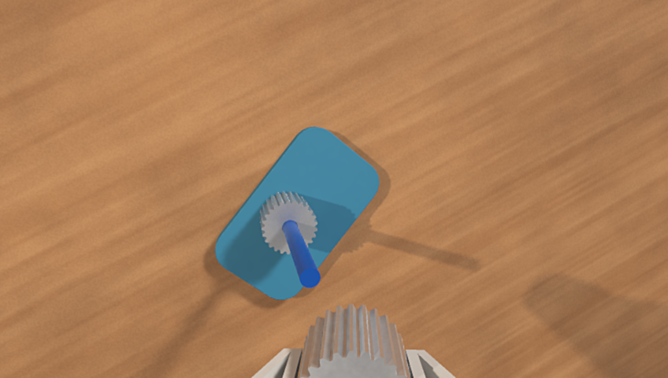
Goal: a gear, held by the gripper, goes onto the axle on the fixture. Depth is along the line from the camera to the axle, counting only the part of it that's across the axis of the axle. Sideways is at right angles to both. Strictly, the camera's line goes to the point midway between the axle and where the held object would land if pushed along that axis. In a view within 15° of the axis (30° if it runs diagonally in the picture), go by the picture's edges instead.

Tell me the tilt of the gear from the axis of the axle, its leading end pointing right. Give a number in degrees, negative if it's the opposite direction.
13

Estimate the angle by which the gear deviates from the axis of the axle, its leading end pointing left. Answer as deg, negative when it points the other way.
-13

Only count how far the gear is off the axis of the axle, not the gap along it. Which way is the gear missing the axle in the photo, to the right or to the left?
It's missing it to the right.

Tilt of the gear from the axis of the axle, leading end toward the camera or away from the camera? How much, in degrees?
Away, 7 degrees

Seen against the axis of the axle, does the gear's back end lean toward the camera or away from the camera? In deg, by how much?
Toward, 7 degrees

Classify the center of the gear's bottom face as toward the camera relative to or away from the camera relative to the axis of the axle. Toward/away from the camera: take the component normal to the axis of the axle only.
Away
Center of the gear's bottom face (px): [353, 350]
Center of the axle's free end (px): [310, 278]
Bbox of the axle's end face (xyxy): [299, 268, 320, 287]
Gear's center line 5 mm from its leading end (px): [353, 363]
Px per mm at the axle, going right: 3.7
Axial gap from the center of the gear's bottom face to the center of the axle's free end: 26 mm
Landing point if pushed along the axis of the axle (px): [328, 295]
